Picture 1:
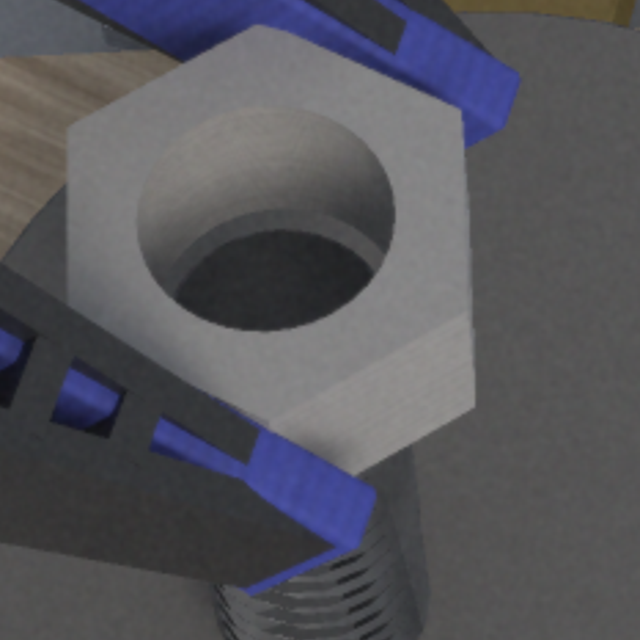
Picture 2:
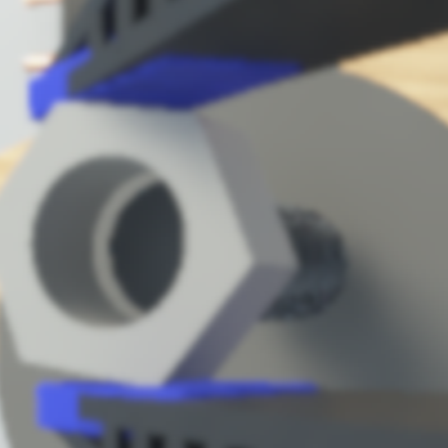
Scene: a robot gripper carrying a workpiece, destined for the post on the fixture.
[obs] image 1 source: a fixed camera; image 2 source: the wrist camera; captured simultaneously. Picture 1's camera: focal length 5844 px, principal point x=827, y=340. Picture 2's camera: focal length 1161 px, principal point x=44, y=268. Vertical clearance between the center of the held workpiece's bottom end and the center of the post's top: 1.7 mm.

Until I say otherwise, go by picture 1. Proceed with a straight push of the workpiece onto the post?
Yes. It's lined up and straight, so push it straight on.
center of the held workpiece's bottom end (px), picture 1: x=280, y=318
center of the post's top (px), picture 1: x=278, y=326
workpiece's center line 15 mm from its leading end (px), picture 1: x=267, y=229
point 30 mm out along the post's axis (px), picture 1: x=249, y=145
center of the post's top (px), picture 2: x=171, y=249
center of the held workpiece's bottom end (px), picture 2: x=163, y=248
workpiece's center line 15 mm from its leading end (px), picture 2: x=112, y=242
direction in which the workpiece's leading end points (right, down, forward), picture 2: [0.50, 0.03, 0.87]
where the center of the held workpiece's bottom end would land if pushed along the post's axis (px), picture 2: x=169, y=248
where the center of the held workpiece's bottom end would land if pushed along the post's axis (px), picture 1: x=281, y=328
